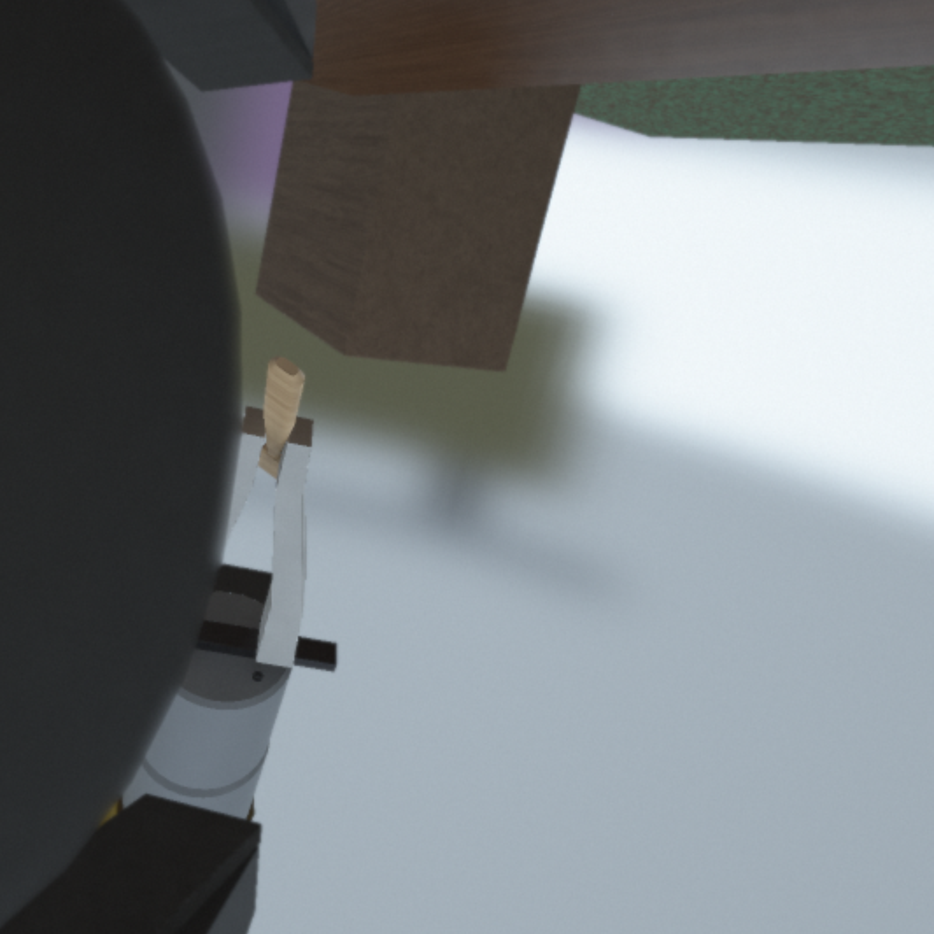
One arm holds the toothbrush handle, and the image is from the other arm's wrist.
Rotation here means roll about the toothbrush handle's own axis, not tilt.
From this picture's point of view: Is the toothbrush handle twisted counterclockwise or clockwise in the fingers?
clockwise
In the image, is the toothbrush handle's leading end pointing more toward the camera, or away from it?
toward
